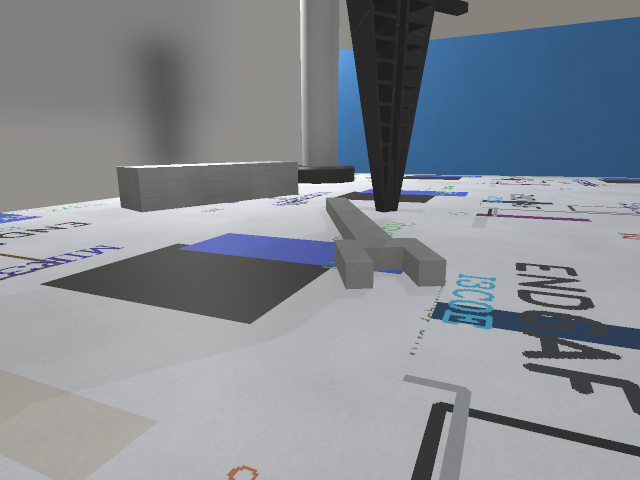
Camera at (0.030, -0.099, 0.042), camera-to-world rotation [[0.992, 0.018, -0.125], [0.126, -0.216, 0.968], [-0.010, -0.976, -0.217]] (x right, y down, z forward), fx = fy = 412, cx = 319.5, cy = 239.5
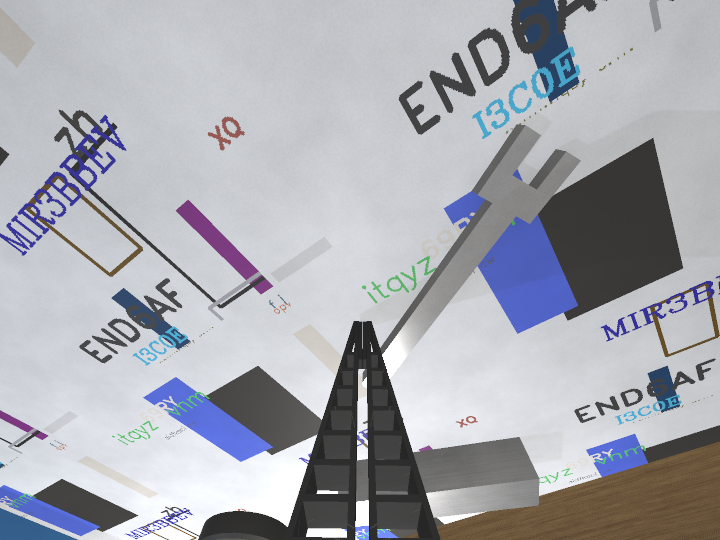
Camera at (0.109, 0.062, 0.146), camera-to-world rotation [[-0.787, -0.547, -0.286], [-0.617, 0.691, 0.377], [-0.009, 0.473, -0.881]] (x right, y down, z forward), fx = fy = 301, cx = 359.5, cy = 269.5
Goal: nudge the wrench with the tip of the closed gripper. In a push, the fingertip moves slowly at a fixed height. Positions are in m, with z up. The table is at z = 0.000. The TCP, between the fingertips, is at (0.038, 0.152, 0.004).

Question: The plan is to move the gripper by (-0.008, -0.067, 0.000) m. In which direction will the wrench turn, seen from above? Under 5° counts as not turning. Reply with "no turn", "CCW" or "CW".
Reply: no turn
